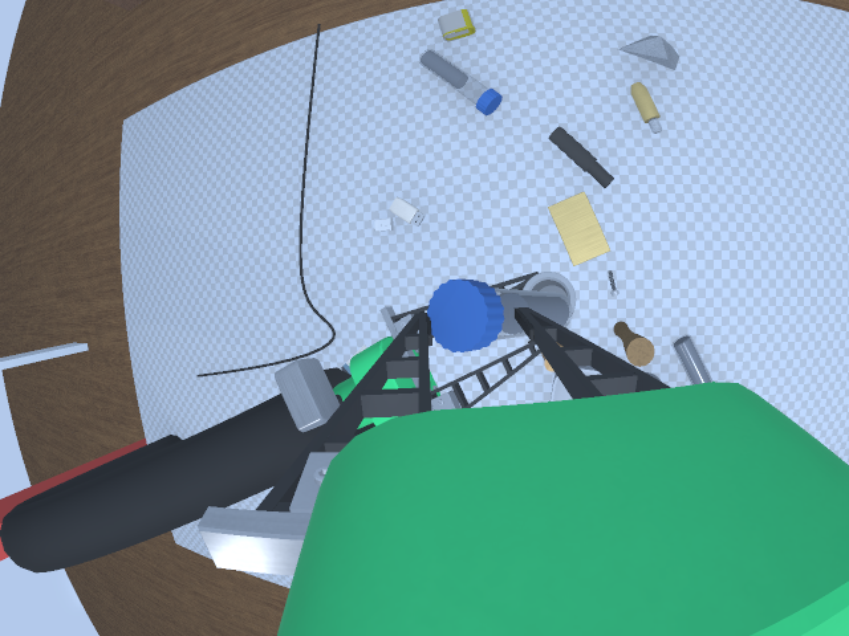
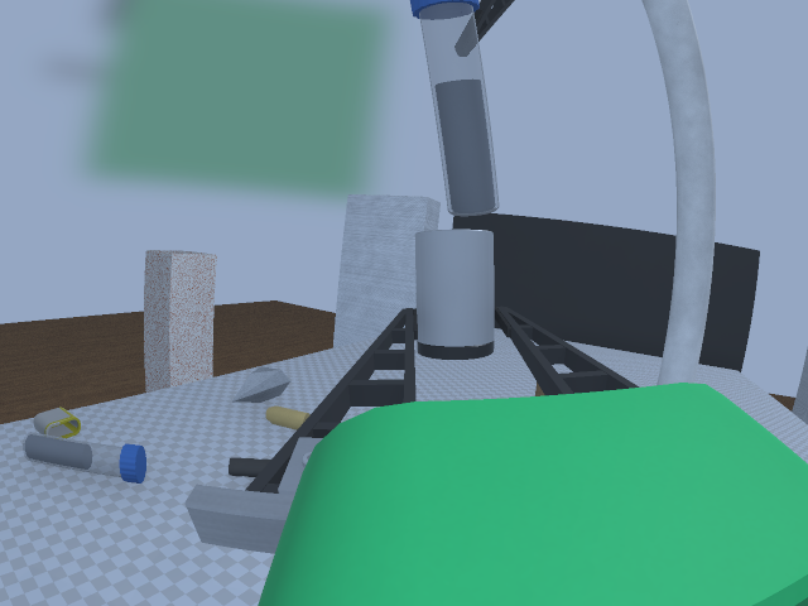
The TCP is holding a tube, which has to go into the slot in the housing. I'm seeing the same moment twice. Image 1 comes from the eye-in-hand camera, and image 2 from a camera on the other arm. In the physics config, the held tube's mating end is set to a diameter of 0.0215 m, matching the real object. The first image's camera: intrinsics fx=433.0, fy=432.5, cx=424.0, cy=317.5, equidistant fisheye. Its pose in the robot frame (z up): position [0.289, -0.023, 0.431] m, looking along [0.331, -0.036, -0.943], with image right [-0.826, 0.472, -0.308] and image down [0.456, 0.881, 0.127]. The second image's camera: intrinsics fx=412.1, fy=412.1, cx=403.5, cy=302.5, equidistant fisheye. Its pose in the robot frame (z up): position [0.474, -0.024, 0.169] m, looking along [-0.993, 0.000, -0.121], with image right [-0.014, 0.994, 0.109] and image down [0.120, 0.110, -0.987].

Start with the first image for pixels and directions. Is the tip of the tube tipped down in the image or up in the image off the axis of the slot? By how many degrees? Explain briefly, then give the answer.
Tip at [555, 311]
50 mm back along its center line: [514, 313]
If it were straight, that would be at [550, 309]
The difference has a component of 3.5 px down in the image
At about 2.25 px/mm, that's 3.5 / 2.25 = 1.6 mm
Its rear end leans asin(1.6 / 50) = 2° that way, so its tip points up in the image
So: Up, 2°
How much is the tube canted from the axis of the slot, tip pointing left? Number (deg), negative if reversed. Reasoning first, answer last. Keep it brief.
Tip at [555, 311]
50 mm back along its center line: [514, 313]
If it were straight, that would be at [550, 309]
The difference has a component of 36.8 px left
At about 2.22 px/mm, that's 36.8 / 2.22 = 16.6 mm
Its rear end leans asin(16.6 / 50) = 19° that way, so its tip points right
So: -19
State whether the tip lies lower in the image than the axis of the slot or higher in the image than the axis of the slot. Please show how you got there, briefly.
Tip at [555, 311], slot at [548, 299]
Gap along the axis ≈ 9.1 mm
Pushed straight in, it lands at [555, 312]
Its miss has a component of 13.0 px down in the image
Scale that way ≈ 1.74 px/mm
Offset = 13.0 / 1.74 = 7.5 mm
So: Lower
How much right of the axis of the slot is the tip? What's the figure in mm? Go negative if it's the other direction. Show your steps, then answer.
Tip at [555, 311], slot at [548, 299]
Gap along the axis ≈ 9.1 mm
Pushed straight in, it lands at [555, 312]
Its miss has a component of 7.2 px right
Scale that way ≈ 1.72 px/mm
Offset = 7.2 / 1.72 = 4.2 mm
So: 4.2
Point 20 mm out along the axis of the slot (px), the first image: [546, 297]
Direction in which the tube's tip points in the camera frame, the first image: [0.63, -0.03, 0.78]
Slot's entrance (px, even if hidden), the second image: [454, 232]
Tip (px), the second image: [473, 211]
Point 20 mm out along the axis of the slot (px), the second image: [452, 185]
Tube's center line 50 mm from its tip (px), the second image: [458, 90]
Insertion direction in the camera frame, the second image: [0.02, 1.00, 0.08]
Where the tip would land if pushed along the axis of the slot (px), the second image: [474, 232]
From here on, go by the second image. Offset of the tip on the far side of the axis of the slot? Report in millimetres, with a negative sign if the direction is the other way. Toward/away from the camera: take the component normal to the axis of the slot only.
1.5
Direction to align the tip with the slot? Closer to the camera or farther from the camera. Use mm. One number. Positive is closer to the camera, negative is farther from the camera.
1.5
